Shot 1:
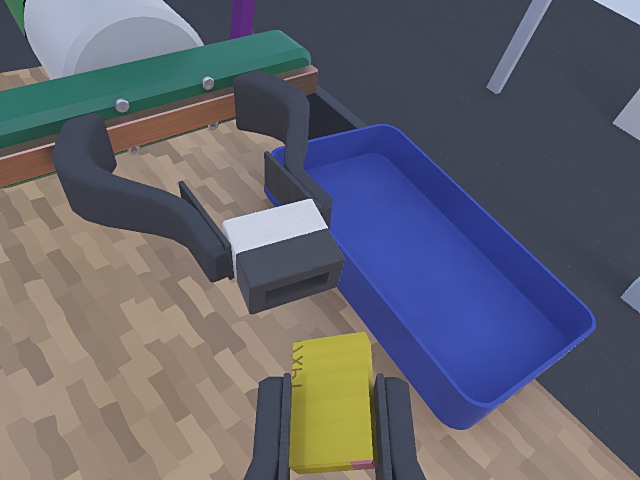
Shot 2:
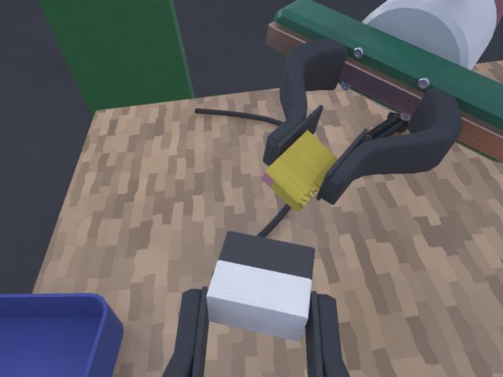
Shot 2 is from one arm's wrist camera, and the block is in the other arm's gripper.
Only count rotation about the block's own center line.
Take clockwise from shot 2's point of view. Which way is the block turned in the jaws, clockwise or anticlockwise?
clockwise
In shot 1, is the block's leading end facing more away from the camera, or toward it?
away
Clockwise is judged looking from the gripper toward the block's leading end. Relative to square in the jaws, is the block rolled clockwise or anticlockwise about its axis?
anticlockwise
